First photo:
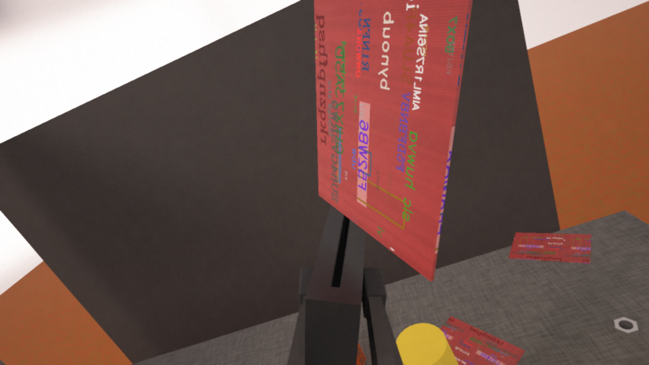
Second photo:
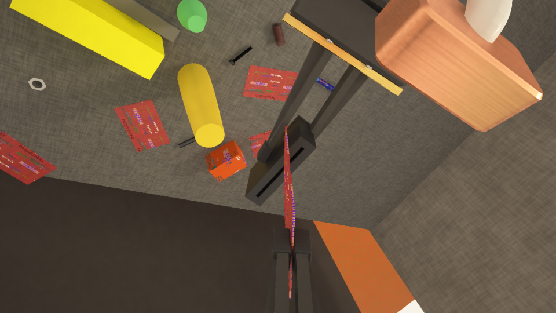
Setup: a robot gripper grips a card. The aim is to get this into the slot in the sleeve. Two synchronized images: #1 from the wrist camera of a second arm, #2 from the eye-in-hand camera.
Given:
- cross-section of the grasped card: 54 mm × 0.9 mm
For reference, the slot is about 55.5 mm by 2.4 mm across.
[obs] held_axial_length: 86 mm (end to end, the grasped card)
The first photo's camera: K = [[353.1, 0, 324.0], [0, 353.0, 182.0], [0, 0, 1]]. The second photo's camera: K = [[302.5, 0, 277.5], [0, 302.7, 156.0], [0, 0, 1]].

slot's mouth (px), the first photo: [344, 234]
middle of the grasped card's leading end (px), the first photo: [364, 229]
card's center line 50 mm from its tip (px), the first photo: [371, 49]
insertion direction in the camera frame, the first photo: [-0.02, 0.92, 0.39]
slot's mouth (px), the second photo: [278, 173]
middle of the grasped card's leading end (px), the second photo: [284, 162]
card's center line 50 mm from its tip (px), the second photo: [288, 207]
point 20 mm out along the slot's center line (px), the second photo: [278, 188]
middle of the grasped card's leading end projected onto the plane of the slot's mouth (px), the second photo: [284, 154]
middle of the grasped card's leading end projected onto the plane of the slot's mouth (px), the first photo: [361, 262]
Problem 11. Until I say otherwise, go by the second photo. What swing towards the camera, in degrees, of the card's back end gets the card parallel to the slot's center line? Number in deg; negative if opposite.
0
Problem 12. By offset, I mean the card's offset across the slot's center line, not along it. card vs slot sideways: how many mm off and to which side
4 mm, right
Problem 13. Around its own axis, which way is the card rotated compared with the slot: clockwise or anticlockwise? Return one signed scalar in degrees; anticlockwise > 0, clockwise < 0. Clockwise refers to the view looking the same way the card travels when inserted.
38
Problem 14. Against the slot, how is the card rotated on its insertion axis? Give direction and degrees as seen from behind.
Anticlockwise 38°
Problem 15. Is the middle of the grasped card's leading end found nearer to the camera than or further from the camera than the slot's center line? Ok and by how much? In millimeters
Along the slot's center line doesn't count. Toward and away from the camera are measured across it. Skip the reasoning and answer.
nearer, 16 mm
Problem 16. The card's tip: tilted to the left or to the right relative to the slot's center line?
left
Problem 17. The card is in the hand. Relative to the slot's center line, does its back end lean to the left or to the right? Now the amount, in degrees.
right, 2°
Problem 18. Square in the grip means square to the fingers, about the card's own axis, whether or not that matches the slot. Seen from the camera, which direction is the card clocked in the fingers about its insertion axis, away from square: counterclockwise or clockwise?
counterclockwise
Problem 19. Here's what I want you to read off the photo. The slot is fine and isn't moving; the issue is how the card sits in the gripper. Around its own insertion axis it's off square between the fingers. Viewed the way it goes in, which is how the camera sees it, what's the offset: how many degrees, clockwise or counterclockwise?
2 degrees counterclockwise
